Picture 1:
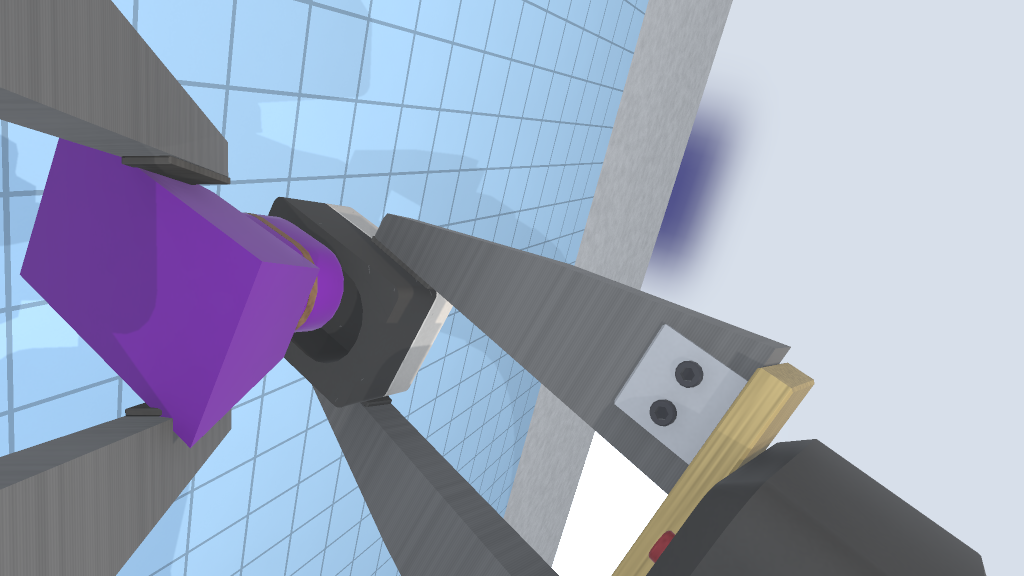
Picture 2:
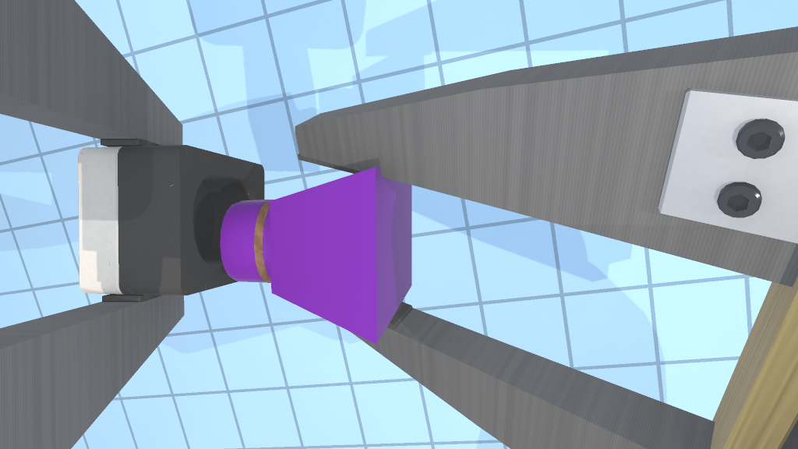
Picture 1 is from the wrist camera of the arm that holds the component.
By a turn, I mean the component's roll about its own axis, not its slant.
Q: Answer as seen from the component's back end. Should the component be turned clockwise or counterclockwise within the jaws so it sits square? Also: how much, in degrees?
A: Counterclockwise, 29°
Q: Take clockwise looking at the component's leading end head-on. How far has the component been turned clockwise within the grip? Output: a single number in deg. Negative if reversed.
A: -29
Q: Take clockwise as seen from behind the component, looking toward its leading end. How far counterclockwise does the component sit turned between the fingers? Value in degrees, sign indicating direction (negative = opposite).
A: -29
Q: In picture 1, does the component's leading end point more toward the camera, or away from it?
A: Away
